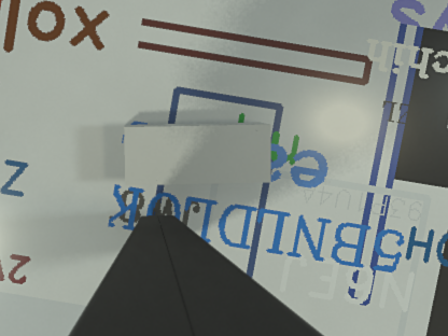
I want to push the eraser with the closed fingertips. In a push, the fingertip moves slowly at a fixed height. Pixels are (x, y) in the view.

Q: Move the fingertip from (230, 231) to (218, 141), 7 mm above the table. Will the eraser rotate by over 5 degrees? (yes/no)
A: yes
